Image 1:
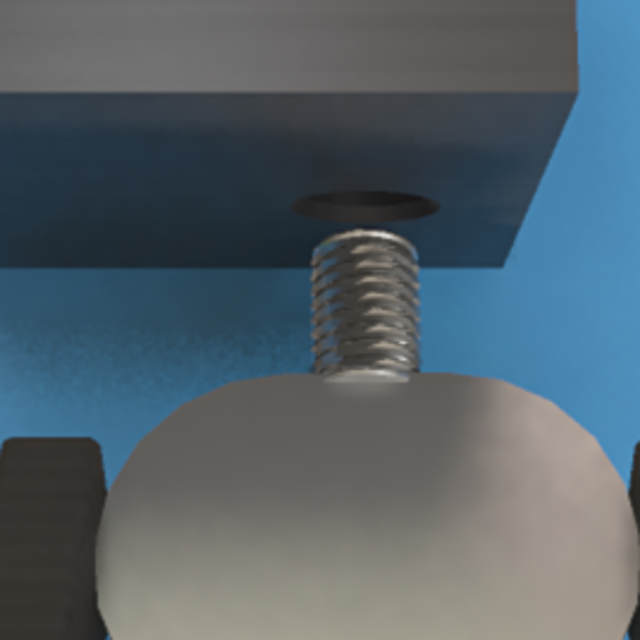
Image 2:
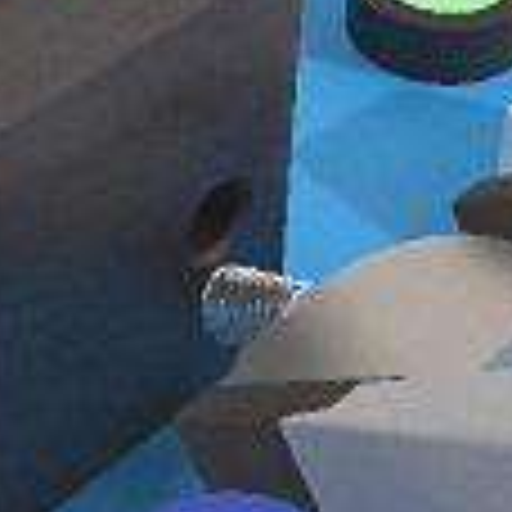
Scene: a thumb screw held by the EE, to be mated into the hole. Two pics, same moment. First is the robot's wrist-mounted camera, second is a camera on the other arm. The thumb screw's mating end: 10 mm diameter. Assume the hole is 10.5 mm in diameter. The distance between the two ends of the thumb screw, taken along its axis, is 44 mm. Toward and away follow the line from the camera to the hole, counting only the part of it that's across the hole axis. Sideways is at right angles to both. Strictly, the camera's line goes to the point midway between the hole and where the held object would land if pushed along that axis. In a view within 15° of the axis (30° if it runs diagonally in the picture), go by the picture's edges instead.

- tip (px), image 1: (365, 254)
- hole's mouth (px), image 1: (365, 207)
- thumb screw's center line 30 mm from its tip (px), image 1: (367, 571)
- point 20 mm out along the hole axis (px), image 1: (365, 447)
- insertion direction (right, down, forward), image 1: [0.00, -0.96, 0.27]
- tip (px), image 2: (225, 301)
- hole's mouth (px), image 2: (218, 223)
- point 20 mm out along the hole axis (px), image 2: (341, 301)
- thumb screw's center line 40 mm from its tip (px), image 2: (473, 367)
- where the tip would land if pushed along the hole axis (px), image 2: (214, 294)
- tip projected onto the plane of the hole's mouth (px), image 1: (365, 235)
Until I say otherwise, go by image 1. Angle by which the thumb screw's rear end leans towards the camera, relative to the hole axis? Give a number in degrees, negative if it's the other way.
21
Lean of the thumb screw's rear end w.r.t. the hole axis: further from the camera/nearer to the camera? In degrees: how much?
nearer, 21°
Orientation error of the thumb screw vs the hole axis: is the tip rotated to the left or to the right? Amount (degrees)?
0°
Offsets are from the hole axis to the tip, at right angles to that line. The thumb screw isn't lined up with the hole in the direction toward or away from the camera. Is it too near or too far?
Too far
